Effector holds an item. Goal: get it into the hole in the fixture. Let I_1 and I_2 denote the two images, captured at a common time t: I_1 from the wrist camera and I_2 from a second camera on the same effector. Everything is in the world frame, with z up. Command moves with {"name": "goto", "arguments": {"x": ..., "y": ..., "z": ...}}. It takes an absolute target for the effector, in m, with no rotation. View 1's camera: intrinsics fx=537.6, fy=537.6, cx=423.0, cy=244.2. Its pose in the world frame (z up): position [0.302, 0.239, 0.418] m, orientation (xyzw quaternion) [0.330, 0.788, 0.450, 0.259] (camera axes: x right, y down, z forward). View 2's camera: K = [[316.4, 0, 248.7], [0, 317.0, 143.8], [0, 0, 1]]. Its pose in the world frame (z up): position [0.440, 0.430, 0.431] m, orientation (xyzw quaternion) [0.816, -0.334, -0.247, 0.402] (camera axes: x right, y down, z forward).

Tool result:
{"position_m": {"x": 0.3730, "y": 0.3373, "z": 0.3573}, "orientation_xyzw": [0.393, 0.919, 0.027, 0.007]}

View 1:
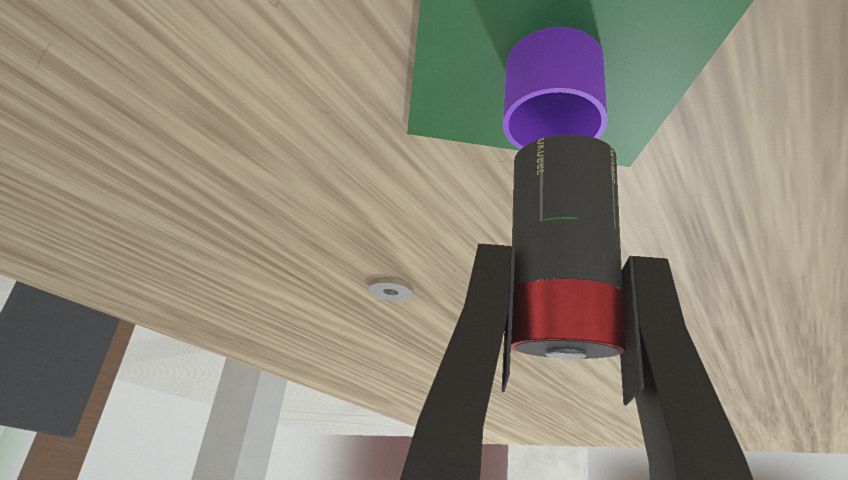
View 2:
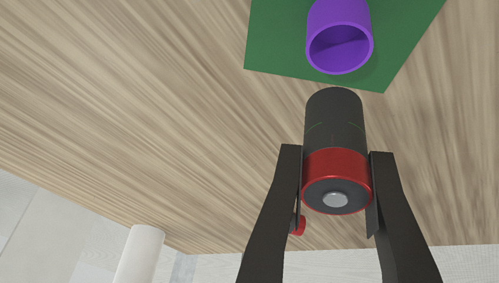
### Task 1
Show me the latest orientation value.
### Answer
[0.393, 0.919, 0.027, 0.007]
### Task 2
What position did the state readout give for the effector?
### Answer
{"x": 0.3730, "y": 0.3373, "z": 0.3573}
